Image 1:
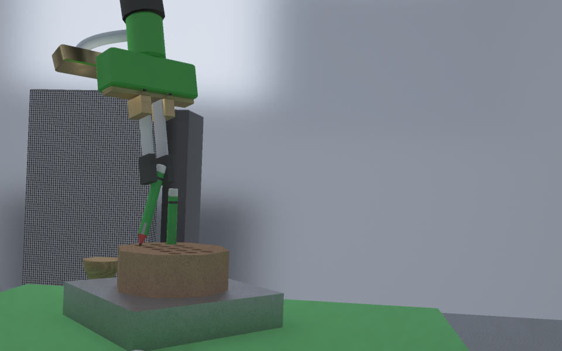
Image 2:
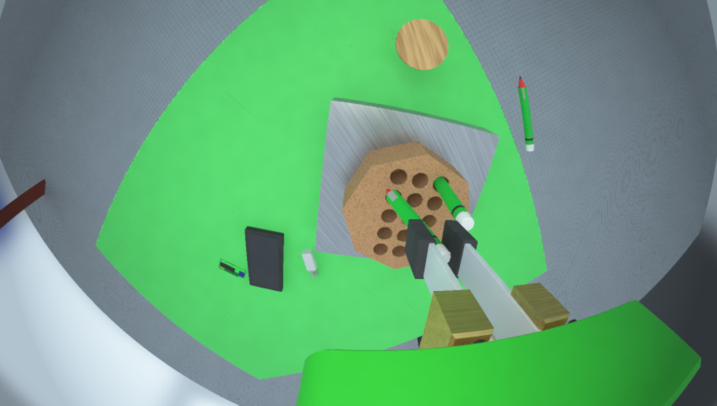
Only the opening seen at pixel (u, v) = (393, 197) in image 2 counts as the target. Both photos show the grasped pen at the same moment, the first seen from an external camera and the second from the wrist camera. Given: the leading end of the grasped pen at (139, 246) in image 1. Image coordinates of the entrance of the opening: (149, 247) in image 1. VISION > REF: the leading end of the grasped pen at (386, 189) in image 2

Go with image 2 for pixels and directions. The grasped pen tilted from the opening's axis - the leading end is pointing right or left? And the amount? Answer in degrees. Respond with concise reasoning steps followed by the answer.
Leading end at (386, 189)
30 mm back along its center line: (400, 206)
If it were straight, that would be at (390, 206)
The difference has a component of 10.1 px right
At about 1.35 px/mm, that's 10.1 / 1.35 = 7.5 mm
Its tail end leans asin(7.5 / 30) = 14° that way, so its leading end points left
So: Left, 14°

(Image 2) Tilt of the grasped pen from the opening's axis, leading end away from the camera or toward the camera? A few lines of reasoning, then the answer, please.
Leading end at (386, 189)
30 mm back along its center line: (400, 206)
If it were straight, that would be at (390, 206)
The difference has a component of 2.8 px away from the camera
At about 1.17 px/mm, that's 2.8 / 1.17 = 2.4 mm
Its tail end leans asin(2.4 / 30) = 5° that way, so its leading end points toward the camera
So: Toward

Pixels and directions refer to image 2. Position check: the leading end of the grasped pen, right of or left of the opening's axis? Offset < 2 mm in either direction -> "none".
Left

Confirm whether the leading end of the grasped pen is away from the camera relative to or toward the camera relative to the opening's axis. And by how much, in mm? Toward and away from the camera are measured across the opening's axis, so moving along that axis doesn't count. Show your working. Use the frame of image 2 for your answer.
Image 2: leading end at (386, 189), opening at (393, 197)
Image 1: leading end at (139, 246), opening at (149, 247)
Let g be the gap along the axis, d the offset away from image 2's camera, and s the offset to the right in image 2
s ≈ -4.1 mm
In image 2 it looks -8.4 mm out along the axis: 0.47 g + 0.88 d + 0.02 s = -8.4
In image 1 it looks 0.6 mm out along the axis: 0.99 g - 0.07 d + 0.09 s = 0.6
Solving: g = 0.3 mm, d = -9.6 mm
So: Toward, 9.6 mm
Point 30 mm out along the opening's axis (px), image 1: (150, 219)
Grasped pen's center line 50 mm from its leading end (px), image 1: (151, 202)
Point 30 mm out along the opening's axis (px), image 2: (398, 215)
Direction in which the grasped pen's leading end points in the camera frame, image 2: [-0.26, -0.47, 0.85]
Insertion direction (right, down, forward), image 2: [0.01, -0.47, 0.88]
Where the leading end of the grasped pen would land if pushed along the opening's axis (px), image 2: (386, 189)
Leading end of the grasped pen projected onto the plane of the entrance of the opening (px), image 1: (139, 246)
